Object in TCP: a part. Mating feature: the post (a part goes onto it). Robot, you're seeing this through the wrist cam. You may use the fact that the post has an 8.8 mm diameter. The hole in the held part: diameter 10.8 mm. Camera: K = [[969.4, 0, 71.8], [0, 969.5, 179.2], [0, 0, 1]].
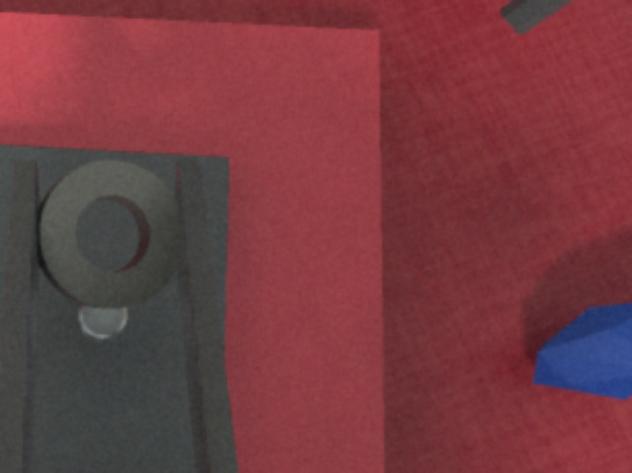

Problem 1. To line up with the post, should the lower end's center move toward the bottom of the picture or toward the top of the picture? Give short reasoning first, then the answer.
Lower end at (103, 236), post at (103, 313)
Gap along the axis ≈ 39.4 mm
Pushed straight on, it lands at (102, 275)
Its miss has a component of 38.1 px toward the top of the picture
Scale that way ≈ 5.43 px/mm
Offset = 38.1 / 5.43 = 7.0 mm
Answer: down
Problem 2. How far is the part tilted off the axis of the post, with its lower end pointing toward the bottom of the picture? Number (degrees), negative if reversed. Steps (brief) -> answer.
Lower end at (103, 236)
10 mm back along its center line: (120, 231)
If it were straight, that would be at (103, 222)
The difference has a component of 8.6 px toward the bottom of the picture
At about 7.26 px/mm, that's 8.6 / 7.26 = 1.2 mm
Its tail end leans asin(1.2 / 10) = 7° that way, so its lower end points toward the top of the picture
Answer: -7
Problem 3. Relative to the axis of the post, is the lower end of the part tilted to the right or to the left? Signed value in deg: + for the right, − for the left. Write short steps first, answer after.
Lower end at (103, 236)
10 mm back along its center line: (120, 231)
If it were straight, that would be at (103, 222)
The difference has a component of 16.3 px to the right
At about 7.39 px/mm, that's 16.3 / 7.39 = 2.2 mm
Its tail end leans asin(2.2 / 10) = 13° that way, so its lower end points to the left
Answer: -13
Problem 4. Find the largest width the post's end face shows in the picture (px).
43 px
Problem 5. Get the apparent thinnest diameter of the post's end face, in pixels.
42 px
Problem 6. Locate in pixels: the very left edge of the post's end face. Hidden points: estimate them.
(81, 313)
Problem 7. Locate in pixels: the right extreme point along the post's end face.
(124, 313)
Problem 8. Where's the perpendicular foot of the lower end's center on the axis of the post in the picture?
(103, 284)
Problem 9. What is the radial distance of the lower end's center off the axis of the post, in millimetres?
7.0 mm
